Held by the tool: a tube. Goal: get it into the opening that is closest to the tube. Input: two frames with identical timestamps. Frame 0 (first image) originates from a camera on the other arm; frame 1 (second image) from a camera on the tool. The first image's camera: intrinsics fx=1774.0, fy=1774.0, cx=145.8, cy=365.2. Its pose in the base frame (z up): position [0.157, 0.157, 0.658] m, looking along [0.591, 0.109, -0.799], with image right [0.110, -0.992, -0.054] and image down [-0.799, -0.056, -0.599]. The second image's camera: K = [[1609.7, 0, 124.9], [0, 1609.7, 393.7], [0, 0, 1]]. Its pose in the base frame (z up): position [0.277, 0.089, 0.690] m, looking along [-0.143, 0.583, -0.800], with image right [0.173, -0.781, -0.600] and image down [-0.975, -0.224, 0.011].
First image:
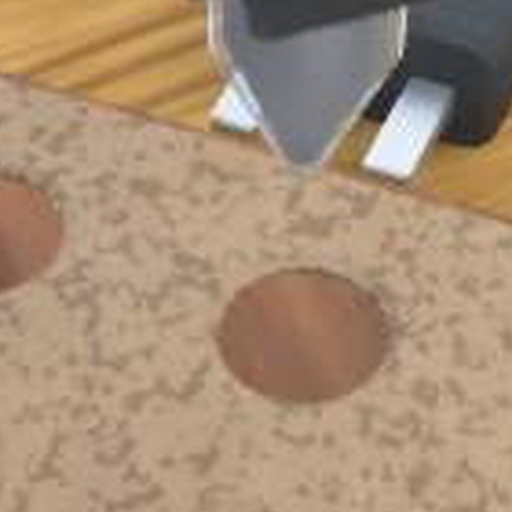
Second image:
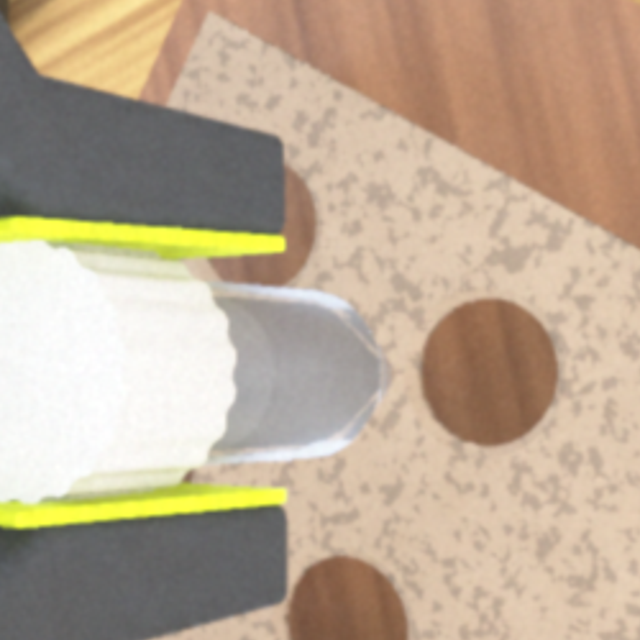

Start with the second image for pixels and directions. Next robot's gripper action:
It's lined up and straight, so slide it straight in.
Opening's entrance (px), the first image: [302, 328]
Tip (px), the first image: [302, 157]
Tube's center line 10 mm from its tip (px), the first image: [305, 69]
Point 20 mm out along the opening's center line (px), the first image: [306, 183]
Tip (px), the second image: [376, 374]
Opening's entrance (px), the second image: [483, 372]
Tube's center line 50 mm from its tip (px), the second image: [51, 371]
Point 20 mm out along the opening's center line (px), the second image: [397, 372]
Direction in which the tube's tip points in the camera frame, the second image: [0.60, 0.00, 0.80]
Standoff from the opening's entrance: 23.6 mm
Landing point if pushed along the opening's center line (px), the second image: [479, 374]
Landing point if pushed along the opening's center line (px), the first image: [298, 330]
